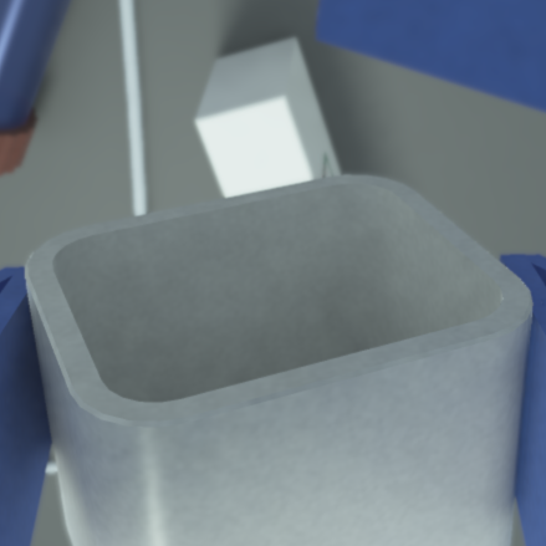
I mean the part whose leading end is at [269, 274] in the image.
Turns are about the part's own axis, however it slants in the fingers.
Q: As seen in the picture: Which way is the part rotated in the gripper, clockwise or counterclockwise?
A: counterclockwise
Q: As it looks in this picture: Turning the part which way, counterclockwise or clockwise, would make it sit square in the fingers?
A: clockwise
